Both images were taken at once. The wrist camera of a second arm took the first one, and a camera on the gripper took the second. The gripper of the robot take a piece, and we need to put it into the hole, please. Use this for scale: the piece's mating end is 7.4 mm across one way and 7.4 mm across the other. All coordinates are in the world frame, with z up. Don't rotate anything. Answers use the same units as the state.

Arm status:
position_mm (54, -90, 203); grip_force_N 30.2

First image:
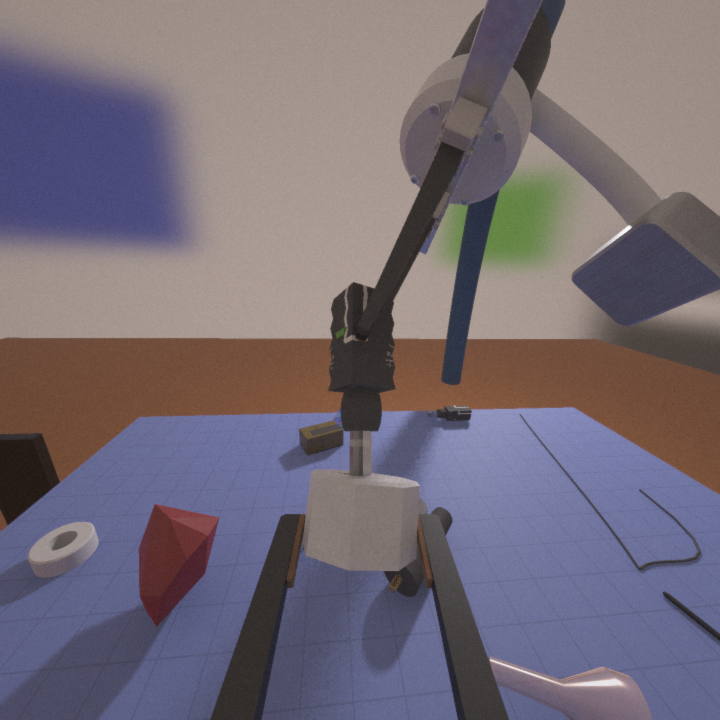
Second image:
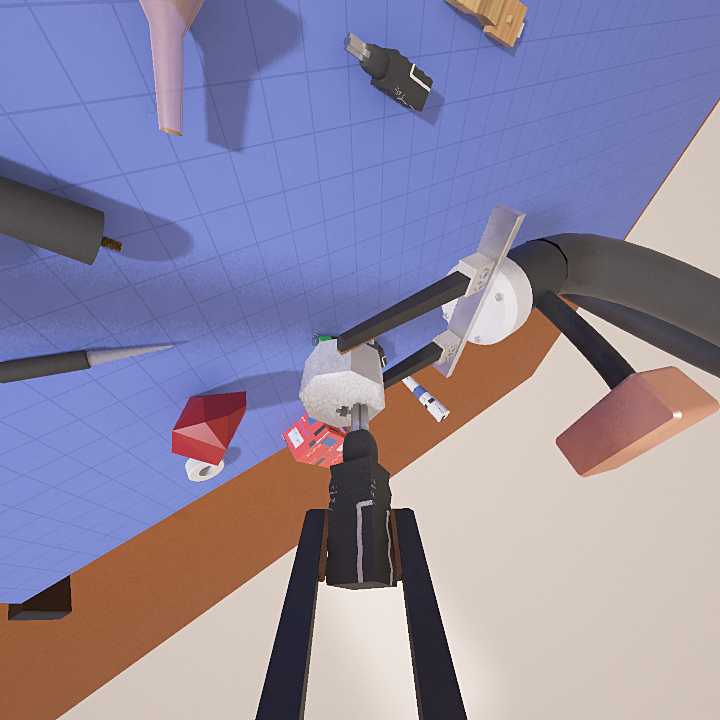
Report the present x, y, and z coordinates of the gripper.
(54, -90, 203)
